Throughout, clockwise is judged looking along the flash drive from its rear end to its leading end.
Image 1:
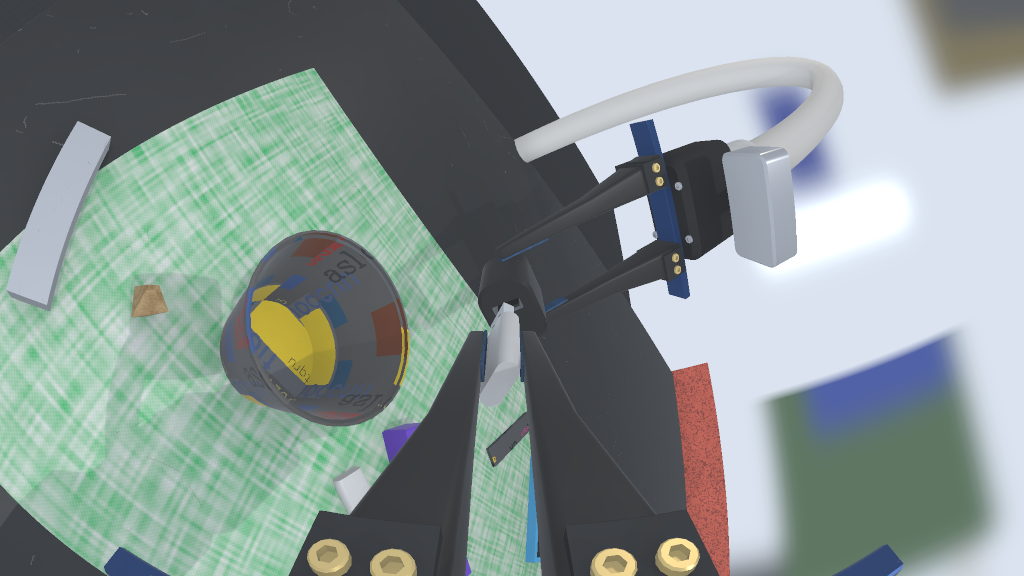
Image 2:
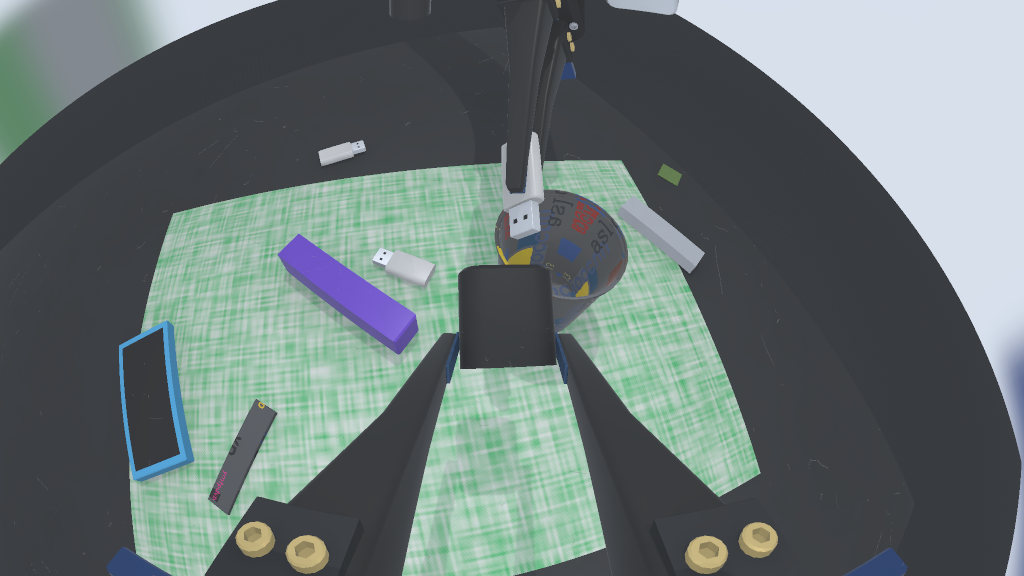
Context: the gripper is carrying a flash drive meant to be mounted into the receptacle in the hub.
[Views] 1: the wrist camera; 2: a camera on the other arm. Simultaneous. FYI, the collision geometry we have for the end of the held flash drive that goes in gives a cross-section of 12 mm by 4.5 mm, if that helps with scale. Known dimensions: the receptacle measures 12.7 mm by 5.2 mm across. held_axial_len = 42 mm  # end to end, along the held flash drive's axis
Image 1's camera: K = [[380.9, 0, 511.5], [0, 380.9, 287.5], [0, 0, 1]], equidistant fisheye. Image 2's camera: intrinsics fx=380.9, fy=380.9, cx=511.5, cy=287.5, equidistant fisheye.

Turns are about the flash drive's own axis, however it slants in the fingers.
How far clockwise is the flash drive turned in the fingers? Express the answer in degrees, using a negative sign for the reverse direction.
26
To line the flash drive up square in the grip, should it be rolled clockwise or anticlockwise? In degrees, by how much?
26° anticlockwise
